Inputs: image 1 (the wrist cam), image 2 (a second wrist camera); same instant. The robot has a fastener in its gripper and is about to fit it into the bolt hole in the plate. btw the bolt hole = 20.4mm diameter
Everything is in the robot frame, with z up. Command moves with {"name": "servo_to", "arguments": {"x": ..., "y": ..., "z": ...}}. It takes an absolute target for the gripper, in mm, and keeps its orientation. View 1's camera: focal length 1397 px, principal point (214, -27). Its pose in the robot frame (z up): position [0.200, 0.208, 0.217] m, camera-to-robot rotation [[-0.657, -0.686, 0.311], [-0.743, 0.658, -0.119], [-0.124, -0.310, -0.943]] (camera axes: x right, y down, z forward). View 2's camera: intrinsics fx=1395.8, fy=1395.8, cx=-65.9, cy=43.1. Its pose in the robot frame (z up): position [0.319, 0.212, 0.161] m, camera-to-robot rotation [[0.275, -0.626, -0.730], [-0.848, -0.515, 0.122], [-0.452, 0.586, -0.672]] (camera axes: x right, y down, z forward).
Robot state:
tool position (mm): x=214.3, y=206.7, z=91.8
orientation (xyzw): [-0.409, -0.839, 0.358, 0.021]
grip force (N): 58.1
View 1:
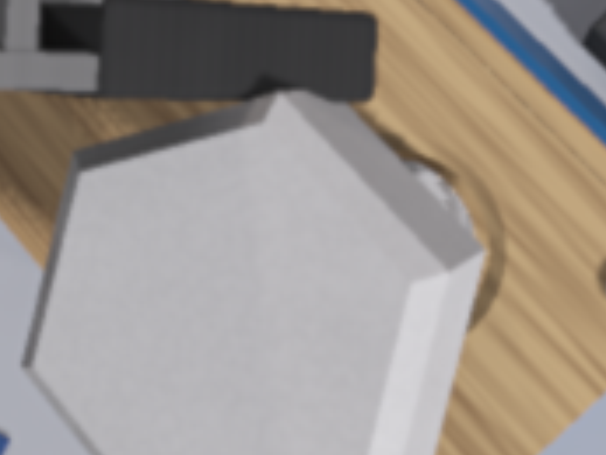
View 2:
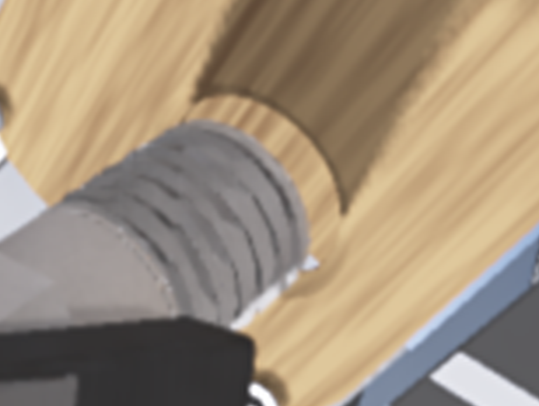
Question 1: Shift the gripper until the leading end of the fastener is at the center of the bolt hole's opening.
{"name": "servo_to", "arguments": {"x": 214.3, "y": 205.8, "z": 89.3}}
